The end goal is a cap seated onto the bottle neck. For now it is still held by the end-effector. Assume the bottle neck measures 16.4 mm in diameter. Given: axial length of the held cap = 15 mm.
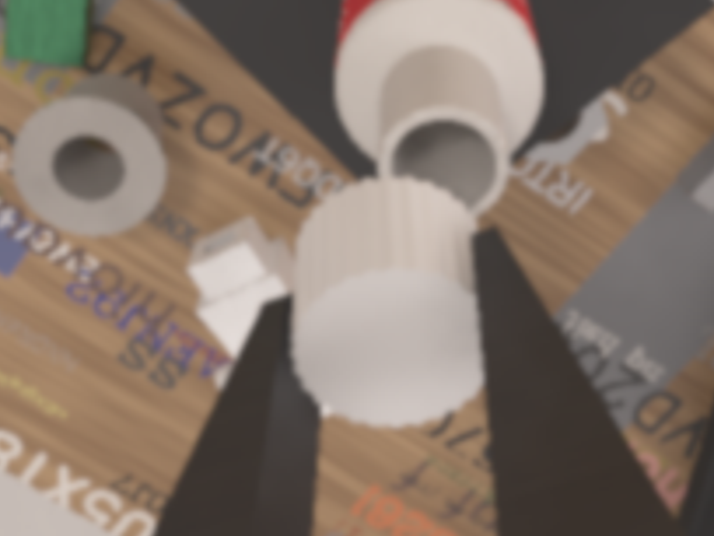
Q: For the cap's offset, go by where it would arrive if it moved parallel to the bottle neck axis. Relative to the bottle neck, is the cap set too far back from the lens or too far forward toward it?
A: Too far back from the lens, 2.2 mm.

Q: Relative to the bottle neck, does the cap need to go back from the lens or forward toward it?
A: Forward toward the lens, 2.2 mm.

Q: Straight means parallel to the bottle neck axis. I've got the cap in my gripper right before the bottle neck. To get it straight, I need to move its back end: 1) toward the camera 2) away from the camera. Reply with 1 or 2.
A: 1

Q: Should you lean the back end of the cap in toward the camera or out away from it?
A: toward

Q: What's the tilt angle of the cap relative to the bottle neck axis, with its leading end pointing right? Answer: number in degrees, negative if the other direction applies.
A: -3

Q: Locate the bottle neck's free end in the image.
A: (443, 167)

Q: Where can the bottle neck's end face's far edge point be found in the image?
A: (444, 225)

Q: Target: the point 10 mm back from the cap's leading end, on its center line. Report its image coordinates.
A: (392, 314)

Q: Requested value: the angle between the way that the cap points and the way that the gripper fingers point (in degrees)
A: 7

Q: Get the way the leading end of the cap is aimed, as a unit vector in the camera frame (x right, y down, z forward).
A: [-0.03, -0.42, 0.91]

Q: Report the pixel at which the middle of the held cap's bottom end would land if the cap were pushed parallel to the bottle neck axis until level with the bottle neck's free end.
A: (390, 183)
